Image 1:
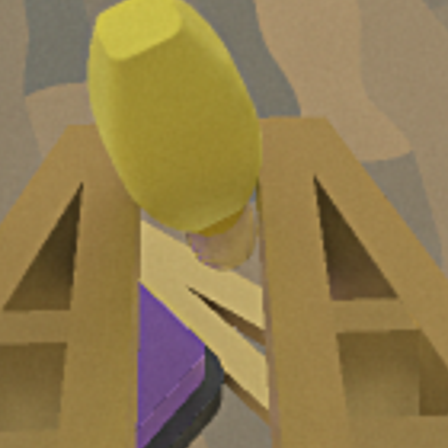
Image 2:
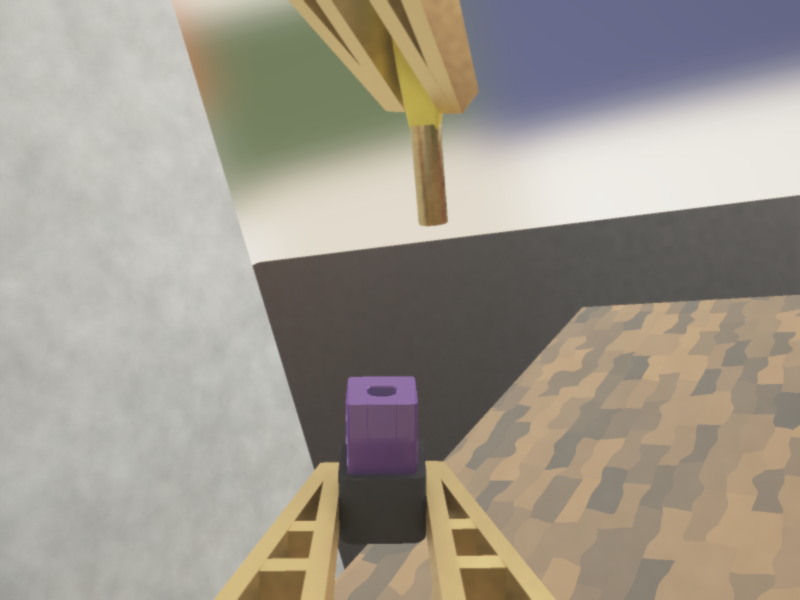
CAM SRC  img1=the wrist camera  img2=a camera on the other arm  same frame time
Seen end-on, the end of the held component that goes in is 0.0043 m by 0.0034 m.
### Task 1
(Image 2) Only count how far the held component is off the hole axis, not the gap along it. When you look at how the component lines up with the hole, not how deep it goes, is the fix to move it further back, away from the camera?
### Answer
Yes

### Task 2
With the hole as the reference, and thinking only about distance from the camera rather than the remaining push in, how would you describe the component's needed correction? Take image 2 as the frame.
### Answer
Further from the camera

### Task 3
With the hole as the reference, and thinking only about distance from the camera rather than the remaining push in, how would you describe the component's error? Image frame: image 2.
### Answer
Closer to the camera than the target

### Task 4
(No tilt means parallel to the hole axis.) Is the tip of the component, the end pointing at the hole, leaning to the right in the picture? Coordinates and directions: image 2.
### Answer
Yes

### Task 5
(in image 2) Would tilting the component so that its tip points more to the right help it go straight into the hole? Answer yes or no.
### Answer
no

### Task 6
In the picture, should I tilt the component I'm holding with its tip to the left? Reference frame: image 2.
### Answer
Yes

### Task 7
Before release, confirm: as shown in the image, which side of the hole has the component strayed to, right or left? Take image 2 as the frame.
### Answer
Right

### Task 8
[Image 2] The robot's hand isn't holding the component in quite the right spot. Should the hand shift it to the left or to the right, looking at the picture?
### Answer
It should shift it to the left.

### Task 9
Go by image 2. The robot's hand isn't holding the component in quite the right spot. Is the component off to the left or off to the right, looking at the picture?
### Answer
It's off to the right.
